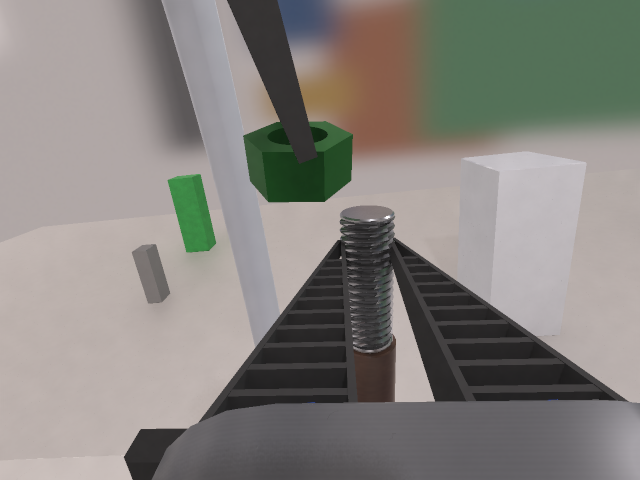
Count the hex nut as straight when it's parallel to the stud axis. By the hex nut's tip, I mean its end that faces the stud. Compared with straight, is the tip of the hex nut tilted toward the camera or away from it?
The tip is tilted 14° away from the camera.

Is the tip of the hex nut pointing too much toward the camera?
No

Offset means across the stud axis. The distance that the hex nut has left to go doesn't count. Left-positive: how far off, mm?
28 mm

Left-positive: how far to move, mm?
-28 mm

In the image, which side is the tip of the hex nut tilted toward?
Left

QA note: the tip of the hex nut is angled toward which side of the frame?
Left

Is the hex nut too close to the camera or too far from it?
Too far
